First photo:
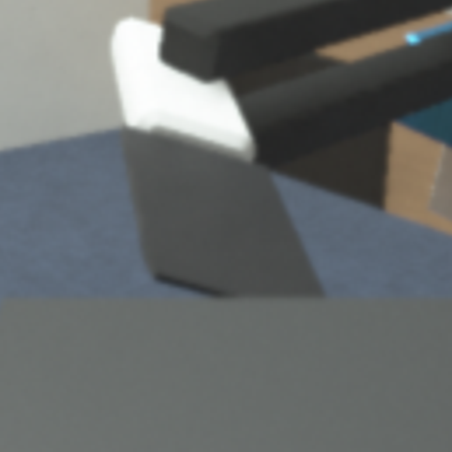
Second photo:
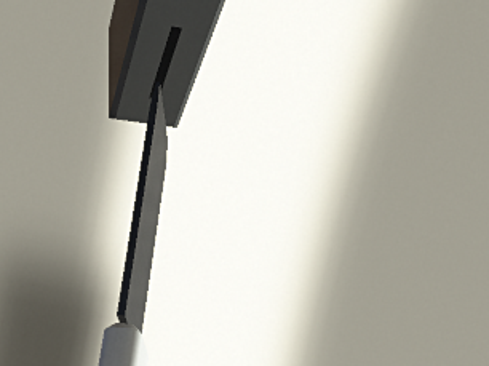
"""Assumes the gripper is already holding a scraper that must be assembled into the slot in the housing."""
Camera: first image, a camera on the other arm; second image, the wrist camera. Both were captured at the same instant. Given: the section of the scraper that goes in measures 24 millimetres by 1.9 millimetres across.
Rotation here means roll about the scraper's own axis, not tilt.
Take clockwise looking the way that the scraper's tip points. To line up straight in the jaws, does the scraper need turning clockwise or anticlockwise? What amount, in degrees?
clockwise, 10°
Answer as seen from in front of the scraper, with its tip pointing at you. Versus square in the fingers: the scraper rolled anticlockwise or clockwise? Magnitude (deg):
clockwise, 10°
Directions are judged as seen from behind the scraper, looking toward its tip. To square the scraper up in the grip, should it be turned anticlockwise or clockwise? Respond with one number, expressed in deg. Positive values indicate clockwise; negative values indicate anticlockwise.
10
